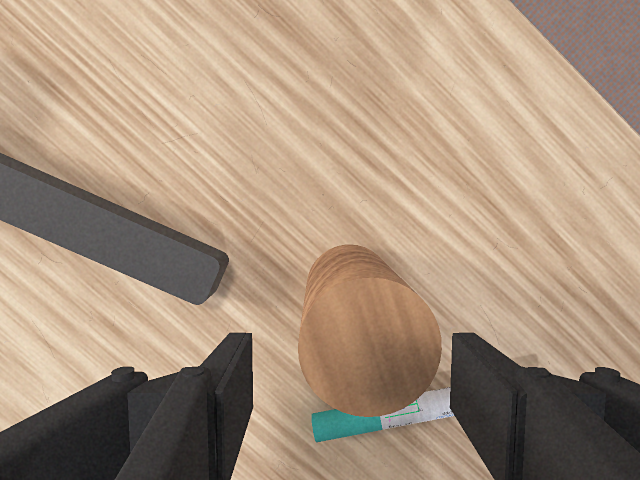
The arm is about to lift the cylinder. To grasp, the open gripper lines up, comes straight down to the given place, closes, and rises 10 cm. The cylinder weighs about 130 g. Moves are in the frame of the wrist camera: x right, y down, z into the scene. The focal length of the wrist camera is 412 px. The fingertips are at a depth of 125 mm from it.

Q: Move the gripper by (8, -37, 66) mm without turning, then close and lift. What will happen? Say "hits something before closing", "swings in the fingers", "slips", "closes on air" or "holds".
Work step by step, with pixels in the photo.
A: Open fingertips: (293, 245) and (422, 246)
Their height above the table: 53 mm
Way in: clear.
The fingers overlap it by 49 mm from their tips.
They meet a corner or a slope.
That's too steep for friction to hold.
Answer: slips
